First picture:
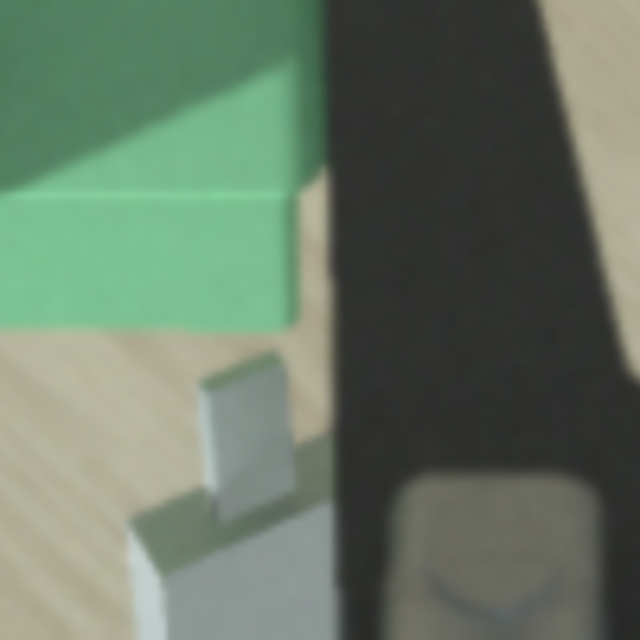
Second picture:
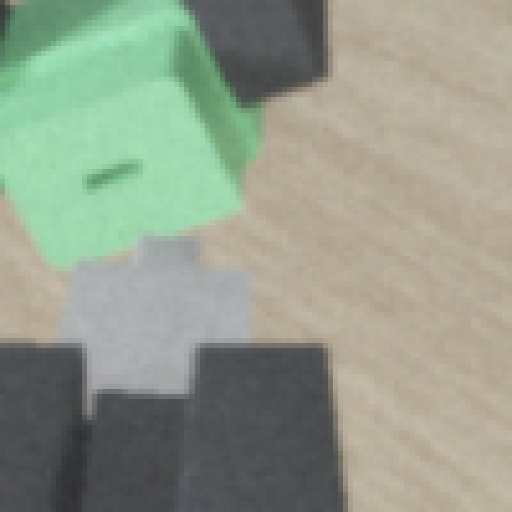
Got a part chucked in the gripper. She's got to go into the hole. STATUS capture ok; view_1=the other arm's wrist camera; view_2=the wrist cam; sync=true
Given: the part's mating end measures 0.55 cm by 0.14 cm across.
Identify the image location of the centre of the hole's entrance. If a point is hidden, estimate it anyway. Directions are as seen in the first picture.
x=126, y=224
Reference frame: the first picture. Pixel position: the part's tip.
x=240, y=370
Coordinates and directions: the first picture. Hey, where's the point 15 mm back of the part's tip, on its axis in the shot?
x=264, y=603
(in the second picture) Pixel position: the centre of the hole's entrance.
x=112, y=176
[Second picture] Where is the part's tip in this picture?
x=169, y=242
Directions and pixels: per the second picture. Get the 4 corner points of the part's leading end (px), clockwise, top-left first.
x=137, y=232, x=202, y=236, x=200, y=251, x=136, y=247
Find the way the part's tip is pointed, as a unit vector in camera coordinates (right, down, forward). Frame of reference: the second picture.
[0.03, -0.29, 0.96]
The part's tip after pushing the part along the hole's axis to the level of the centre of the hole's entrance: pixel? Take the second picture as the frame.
x=180, y=166
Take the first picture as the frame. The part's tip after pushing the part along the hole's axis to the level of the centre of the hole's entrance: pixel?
x=236, y=208
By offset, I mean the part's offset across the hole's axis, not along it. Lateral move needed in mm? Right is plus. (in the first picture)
-6.4 mm
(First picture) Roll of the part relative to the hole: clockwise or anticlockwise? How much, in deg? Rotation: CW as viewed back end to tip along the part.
Clockwise, 27 degrees
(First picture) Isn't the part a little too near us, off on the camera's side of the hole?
No
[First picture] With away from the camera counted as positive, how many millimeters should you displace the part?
-0.8 mm
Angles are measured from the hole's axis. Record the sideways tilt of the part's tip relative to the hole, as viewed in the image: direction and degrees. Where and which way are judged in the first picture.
Left, 4°
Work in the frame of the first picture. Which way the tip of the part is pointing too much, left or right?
It points too much to the left.
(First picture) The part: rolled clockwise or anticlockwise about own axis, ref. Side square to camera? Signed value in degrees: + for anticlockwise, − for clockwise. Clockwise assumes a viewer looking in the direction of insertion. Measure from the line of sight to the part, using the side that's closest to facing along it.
-22
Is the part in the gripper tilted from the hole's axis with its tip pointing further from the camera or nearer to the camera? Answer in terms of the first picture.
Further
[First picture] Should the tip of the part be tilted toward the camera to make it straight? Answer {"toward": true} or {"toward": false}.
{"toward": true}
